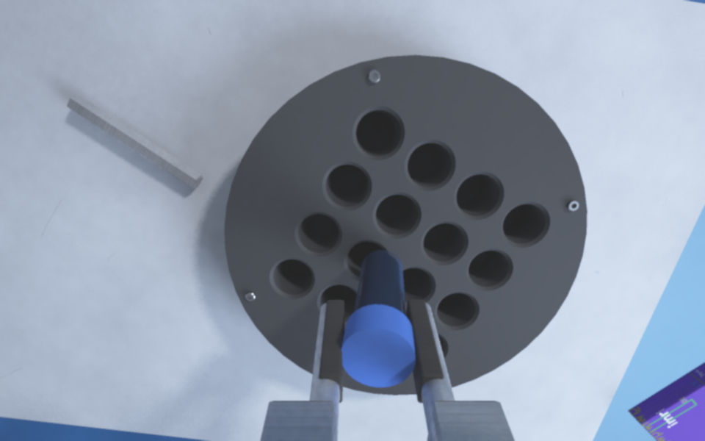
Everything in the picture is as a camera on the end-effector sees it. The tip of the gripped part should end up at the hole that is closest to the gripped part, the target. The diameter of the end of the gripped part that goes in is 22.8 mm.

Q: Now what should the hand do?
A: Swing the gripped part's back end 6° to the right and 3° nearer to the camera, pivoting on its tip. Move the gripped part 8.1 mm to the left and 2.3 mm nearer to the camera. Then slide it straight in.

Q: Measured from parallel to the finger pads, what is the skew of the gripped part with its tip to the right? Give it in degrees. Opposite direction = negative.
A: 6
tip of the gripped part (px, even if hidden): [382, 267]
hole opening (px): [366, 261]
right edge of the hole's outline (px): [387, 259]
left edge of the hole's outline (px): [346, 263]
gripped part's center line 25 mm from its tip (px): [380, 292]
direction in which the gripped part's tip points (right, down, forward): [0.11, -0.35, 0.93]
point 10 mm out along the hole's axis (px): [367, 269]
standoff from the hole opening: 5.3 mm
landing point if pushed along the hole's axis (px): [381, 263]
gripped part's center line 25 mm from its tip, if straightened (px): [385, 289]
